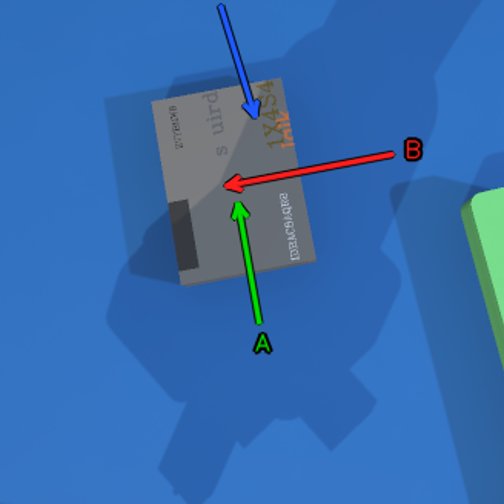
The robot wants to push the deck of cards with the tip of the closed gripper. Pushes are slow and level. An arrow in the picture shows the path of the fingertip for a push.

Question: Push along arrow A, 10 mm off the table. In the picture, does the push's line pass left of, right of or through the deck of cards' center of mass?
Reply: Through it

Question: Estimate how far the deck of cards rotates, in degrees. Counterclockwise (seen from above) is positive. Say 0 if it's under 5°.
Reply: 0
